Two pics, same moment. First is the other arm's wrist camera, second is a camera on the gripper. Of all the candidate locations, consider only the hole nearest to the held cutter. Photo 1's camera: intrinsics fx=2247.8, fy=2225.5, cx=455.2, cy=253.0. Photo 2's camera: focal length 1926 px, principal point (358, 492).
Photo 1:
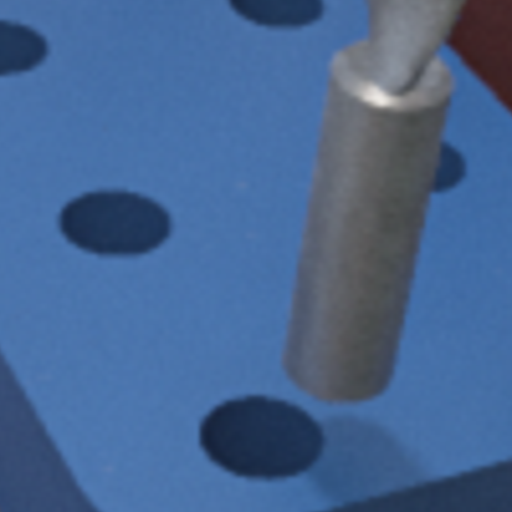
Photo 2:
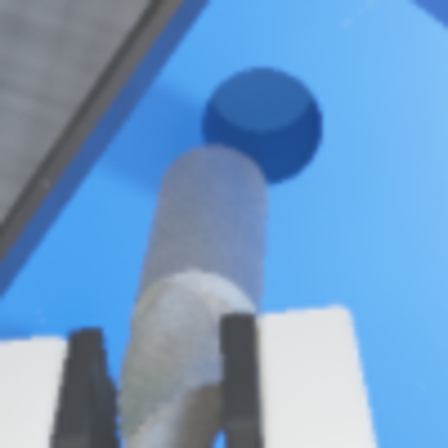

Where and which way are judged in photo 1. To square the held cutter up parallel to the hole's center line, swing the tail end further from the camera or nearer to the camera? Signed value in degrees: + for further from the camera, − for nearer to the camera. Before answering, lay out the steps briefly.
If it were straight, the held cutter would be seen about 50° from end-on
It's seen about 50° from end-on
Its tail end leans 50 - 50 = 0°
=> 0
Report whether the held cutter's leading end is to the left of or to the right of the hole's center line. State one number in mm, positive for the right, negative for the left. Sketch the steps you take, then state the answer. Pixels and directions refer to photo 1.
Leading end at (336, 374), hole at (261, 437)
Gap along the axis ≈ 6.8 mm
Pushed straight in, it lands at (328, 428)
Its miss has a component of 65.4 px to the right
Scale that way ≈ 10.6 px/mm
Offset = 65.4 / 10.6 = 6.2 mm
=> 6.2
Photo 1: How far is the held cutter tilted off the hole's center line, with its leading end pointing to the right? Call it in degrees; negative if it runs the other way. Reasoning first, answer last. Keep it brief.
Leading end at (336, 374)
30 mm back along its center line: (385, 110)
If it were straight, that would be at (373, 109)
The difference has a component of 11.9 px to the right
At about 11.73 px/mm, that's 11.9 / 11.73 = 1.0 mm
Its tail end leans asin(1.0 / 30) = 2° that way, so its leading end points to the left
=> -2
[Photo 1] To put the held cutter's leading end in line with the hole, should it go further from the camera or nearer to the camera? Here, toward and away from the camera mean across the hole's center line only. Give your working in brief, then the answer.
Photo 1: leading end at (336, 374), hole at (261, 437)
Photo 2: leading end at (213, 195), hole at (262, 127)
Let g be the gap along the axis, d the offset away from photo 1's camera, and s the offset to the right in photo 1
s ≈ 6.2 mm
In photo 1 it looks 6.6 mm out along the axis: 0.74 g + 0.67 d - 0.01 s = 6.6
In photo 2 it looks 6.3 mm out along the axis: 0.27 g + 0.89 d + 0.37 s = 6.3
Solving: g = 6.8 mm, d = 2.4 mm
=> Nearer
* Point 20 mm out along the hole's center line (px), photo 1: (281, 271)
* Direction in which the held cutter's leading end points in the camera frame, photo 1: [-0.17, 0.79, 0.59]
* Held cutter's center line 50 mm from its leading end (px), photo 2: (183, 421)
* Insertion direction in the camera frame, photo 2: [-0.05, -0.45, 0.89]
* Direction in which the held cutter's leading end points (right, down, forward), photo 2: [-0.02, -0.46, 0.89]
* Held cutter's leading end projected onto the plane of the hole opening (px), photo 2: (215, 173)
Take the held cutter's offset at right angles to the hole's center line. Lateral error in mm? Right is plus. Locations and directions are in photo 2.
-4.6 mm
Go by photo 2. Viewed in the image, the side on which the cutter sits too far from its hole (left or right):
Left
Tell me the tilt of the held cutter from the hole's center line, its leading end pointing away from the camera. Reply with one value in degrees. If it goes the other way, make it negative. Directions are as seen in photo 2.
-1
